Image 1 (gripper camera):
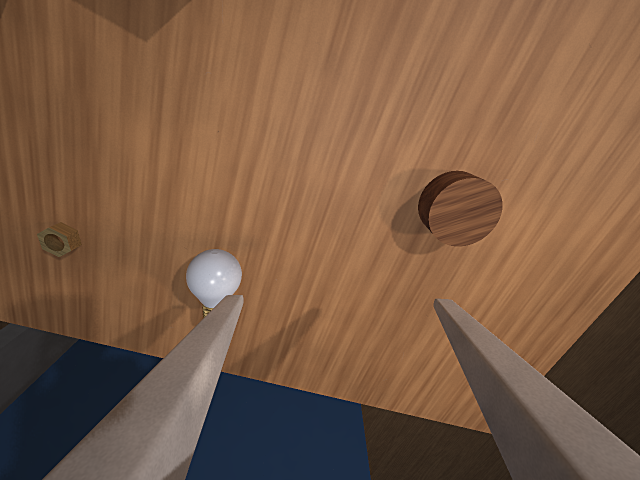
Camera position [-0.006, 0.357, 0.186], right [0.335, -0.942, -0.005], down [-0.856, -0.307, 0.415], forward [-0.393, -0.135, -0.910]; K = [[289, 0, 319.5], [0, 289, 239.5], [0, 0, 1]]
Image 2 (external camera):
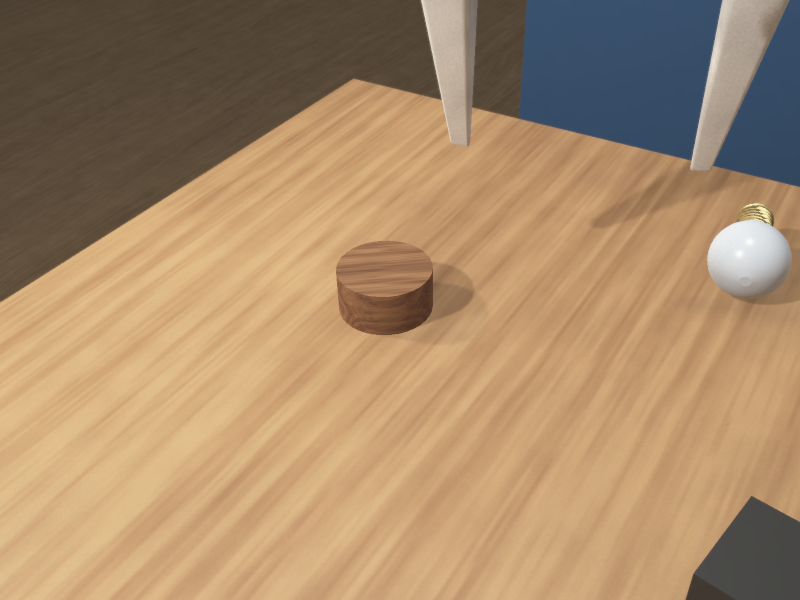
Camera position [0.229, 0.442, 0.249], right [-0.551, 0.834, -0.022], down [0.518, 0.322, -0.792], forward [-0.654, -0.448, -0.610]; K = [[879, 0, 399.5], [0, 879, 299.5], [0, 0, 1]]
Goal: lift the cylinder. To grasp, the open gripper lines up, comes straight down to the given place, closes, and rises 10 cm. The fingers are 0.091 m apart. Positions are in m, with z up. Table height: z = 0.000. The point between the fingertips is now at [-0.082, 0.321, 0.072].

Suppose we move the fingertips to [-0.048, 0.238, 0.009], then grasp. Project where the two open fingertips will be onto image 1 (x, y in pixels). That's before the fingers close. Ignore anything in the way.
[399, 237] and [535, 240]

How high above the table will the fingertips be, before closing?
0.009 m

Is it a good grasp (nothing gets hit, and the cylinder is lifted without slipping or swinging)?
No.

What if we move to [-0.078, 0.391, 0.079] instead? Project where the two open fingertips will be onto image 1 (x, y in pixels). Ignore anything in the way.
[74, 255] and [293, 259]

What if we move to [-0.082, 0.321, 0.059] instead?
[249, 283] and [424, 286]
